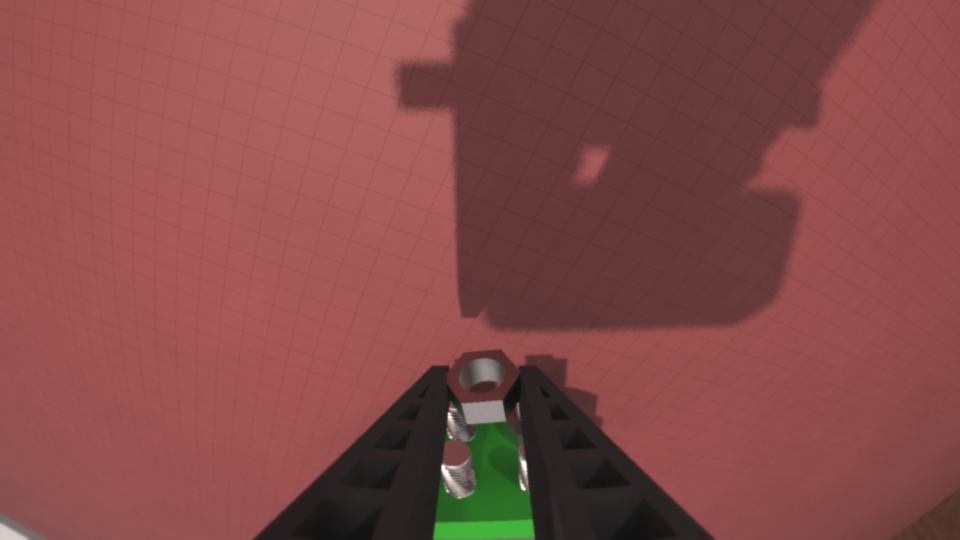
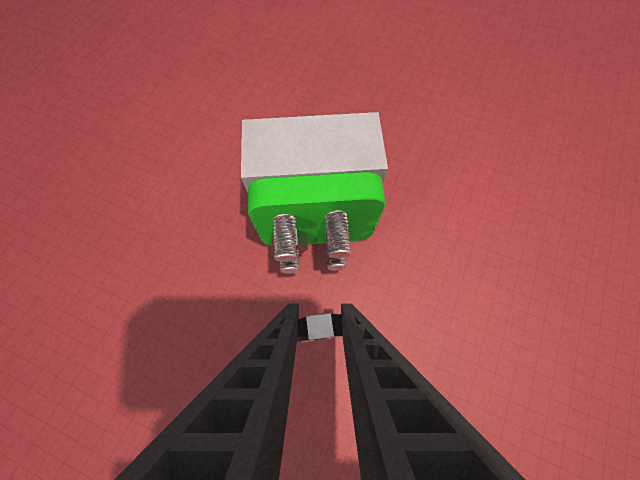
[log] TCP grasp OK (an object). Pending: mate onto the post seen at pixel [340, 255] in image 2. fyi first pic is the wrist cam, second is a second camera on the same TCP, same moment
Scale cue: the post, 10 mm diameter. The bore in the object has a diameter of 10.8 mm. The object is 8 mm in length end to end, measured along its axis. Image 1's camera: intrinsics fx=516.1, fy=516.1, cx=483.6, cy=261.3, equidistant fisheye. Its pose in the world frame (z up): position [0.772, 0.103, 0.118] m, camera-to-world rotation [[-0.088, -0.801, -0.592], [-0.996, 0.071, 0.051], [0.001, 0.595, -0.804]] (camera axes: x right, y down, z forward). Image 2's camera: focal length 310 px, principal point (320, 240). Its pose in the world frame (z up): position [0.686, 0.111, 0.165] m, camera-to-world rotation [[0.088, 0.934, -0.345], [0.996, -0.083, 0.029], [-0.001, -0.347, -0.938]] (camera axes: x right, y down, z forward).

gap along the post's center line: 25.1 mm
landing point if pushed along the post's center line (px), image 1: (492, 451)
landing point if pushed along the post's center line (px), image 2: (314, 257)
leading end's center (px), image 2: (318, 317)
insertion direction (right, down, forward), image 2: [-0.07, -0.94, 0.35]
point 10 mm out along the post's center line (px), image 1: (449, 433)
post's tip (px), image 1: (453, 453)
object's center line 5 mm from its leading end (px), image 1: (483, 384)
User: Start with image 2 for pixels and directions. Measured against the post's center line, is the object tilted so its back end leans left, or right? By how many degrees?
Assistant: 3.5° right
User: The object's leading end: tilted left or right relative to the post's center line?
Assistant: left
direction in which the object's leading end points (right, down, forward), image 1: [0.13, 0.80, 0.59]
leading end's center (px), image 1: (486, 397)
